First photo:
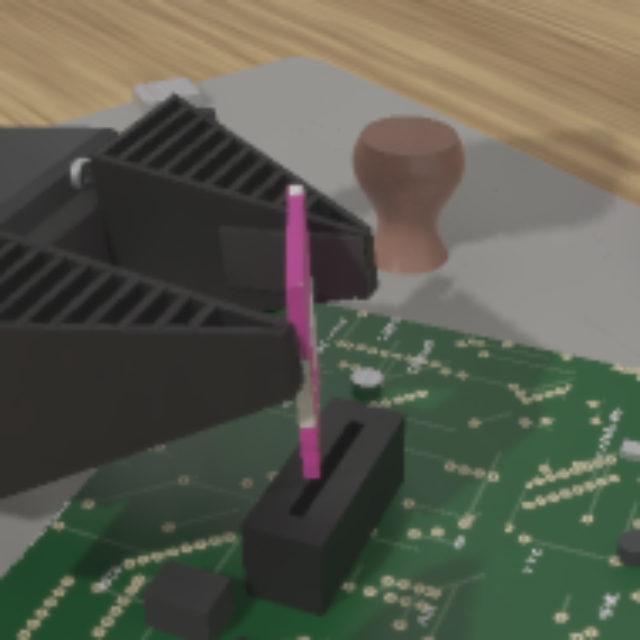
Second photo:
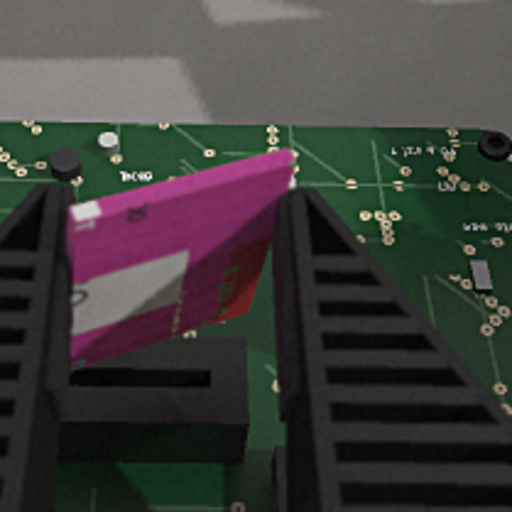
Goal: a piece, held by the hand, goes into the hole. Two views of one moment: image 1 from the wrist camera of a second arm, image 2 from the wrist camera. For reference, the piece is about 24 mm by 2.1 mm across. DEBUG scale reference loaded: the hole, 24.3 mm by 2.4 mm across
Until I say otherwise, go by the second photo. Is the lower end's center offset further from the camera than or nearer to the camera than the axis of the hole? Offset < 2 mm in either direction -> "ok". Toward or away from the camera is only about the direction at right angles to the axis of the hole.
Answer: ok
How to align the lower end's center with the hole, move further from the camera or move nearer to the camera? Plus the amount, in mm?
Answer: Further, 0.4 mm
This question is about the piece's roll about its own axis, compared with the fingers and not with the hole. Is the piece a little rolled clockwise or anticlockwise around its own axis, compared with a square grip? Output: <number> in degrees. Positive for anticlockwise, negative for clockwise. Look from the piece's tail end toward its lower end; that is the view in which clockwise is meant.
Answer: +23
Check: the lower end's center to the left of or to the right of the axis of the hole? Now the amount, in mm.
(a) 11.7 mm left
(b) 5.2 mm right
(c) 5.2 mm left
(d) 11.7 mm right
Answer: b
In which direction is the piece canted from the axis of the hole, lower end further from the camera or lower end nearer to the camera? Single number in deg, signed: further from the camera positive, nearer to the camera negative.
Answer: +1
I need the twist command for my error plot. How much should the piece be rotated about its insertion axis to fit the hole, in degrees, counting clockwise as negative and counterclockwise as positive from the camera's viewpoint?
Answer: -23°
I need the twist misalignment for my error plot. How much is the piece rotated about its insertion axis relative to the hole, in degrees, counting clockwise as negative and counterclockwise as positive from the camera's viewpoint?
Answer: 23°
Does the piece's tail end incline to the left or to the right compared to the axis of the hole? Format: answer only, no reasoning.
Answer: Right
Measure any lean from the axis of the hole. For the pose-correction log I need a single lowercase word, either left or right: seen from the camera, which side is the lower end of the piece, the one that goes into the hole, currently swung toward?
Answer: left
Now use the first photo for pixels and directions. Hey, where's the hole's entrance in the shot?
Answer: (327, 466)
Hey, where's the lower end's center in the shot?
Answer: (311, 421)
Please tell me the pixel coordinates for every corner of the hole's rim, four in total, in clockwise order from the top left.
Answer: (350, 420), (364, 423), (302, 516), (287, 512)
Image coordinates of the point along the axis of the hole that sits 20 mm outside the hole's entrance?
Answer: (325, 356)
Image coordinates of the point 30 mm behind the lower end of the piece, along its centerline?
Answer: (296, 245)
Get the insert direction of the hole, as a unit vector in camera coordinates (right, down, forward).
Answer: [-0.01, 0.84, 0.54]
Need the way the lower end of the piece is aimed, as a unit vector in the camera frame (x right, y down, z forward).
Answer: [0.04, 0.80, 0.61]
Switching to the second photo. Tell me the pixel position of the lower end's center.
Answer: (158, 334)
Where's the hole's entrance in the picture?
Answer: (120, 377)
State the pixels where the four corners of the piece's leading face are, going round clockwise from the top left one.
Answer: (64, 357), (241, 299), (247, 313), (70, 372)
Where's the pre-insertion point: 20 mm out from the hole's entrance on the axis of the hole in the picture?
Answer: (114, 301)
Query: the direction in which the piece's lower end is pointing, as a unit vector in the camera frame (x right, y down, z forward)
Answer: [-0.11, 0.63, 0.77]
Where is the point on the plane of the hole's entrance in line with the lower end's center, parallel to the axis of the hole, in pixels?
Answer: (159, 378)
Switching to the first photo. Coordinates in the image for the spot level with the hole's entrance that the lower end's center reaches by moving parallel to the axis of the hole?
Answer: (313, 486)
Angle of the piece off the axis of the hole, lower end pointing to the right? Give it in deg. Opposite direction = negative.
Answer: +3
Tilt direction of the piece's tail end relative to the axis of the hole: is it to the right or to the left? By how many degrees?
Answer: Left, 3 degrees
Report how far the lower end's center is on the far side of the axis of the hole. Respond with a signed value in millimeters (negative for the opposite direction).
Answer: -4.8
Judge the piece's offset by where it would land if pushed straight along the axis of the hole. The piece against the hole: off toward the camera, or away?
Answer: toward the camera
